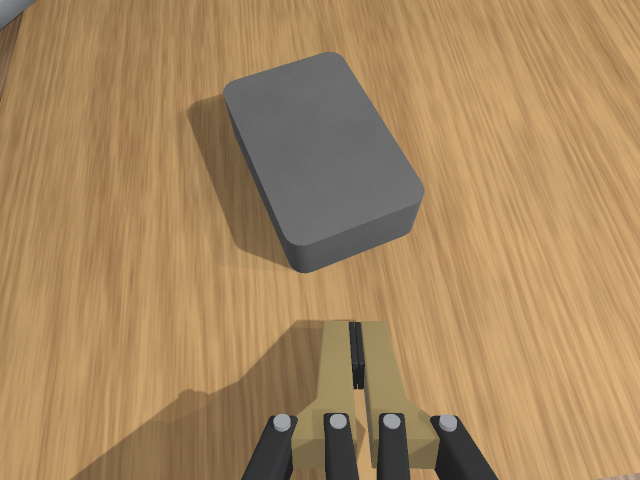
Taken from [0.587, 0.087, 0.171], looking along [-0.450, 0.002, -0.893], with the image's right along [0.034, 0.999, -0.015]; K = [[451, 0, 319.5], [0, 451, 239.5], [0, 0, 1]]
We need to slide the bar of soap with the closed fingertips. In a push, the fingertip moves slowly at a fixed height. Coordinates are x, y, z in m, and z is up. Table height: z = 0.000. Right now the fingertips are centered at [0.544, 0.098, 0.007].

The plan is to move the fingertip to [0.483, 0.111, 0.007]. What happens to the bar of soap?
It slides, and turns counterclockwise by about 15° (seen from above).

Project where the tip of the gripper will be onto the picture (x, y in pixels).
[374, 193]

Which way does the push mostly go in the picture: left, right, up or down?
up
